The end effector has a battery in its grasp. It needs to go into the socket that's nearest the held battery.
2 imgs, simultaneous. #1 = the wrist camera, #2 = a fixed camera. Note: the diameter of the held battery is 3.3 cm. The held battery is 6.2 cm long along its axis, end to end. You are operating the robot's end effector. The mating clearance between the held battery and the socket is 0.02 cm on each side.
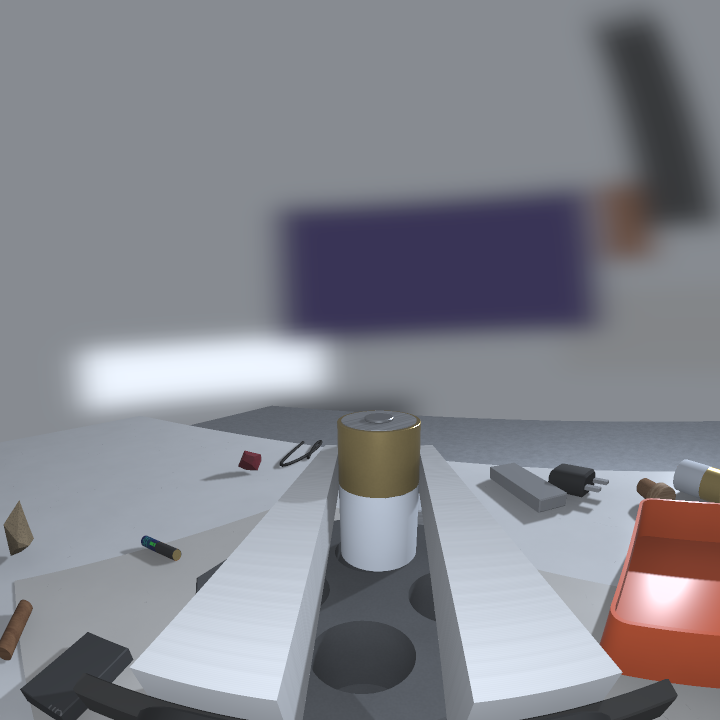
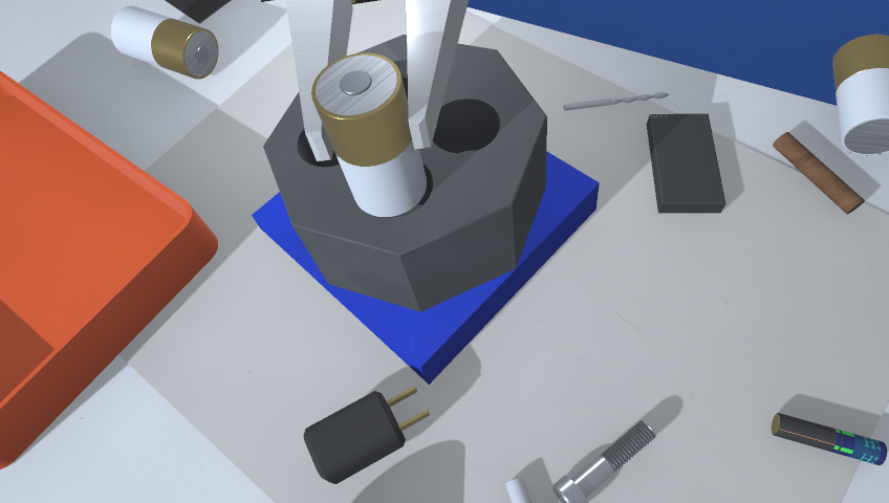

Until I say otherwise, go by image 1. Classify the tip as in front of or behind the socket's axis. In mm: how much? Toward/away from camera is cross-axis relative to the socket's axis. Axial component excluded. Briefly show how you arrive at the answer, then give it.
Image 1: tip at (378, 550), socket at (372, 550)
Image 2: tip at (390, 186), socket at (395, 186)
Let g be the gap along the axis, d the offset away from image 1's camera, and s the offset to the right in image 1
s ≈ 2.5 mm
In image 1 it looks 0.1 mm out along the axis: 0.83 g + 0.55 d = 0.1
In image 2 it looks 0.6 mm out along the axis: 0.63 g - 0.76 d + 0.18 s = 0.6
Solving: g = 0.2 mm, d = -0.1 mm
Answer: in front, 0.1 mm
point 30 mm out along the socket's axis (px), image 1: (373, 491)
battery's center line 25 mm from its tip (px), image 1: (378, 501)
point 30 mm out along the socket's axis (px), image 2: (381, 141)
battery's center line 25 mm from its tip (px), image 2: (377, 149)
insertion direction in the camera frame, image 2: [0.13, 0.51, 0.85]
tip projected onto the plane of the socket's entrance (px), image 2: (390, 186)
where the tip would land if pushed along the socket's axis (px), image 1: (378, 551)
